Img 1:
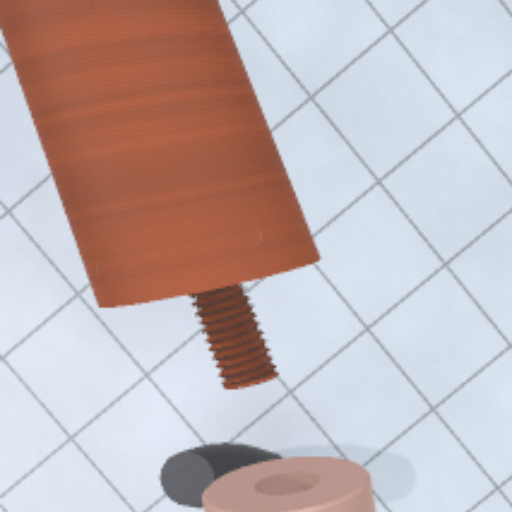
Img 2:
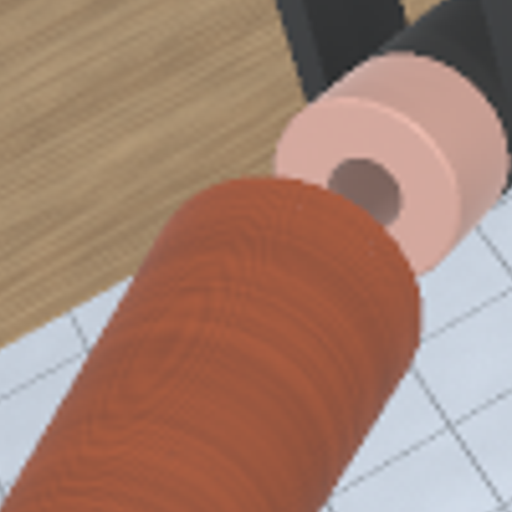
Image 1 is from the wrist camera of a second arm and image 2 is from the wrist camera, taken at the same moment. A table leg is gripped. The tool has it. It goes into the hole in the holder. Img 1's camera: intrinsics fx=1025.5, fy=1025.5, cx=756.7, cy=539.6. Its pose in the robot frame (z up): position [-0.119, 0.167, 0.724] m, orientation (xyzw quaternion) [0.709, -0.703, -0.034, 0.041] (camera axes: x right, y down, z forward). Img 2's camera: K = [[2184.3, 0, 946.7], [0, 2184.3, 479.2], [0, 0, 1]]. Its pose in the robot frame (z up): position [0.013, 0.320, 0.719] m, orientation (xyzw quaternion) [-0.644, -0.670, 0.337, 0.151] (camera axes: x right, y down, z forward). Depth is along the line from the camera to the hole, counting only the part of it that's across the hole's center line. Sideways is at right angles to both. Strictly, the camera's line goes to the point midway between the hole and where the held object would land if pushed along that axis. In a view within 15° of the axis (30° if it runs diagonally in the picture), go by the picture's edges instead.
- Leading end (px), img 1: (251, 382)
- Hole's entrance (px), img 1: (287, 483)
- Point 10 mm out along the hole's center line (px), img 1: (271, 400)
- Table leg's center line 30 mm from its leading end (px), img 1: (141, 89)
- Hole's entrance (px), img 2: (365, 194)
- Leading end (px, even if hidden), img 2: (321, 244)
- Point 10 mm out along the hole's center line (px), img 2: (316, 238)
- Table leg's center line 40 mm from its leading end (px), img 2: (175, 486)
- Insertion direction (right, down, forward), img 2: [0.20, -0.50, 0.84]
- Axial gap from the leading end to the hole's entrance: 12.2 mm
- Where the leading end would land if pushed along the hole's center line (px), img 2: (380, 189)
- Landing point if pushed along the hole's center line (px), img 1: (272, 483)
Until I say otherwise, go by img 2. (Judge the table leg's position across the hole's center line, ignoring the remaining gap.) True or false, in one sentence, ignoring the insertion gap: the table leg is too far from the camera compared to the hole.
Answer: False, it is not too far from the camera.
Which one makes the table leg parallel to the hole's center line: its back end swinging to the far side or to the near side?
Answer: Far side
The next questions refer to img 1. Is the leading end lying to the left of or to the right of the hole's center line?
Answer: Left
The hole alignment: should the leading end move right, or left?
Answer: Right
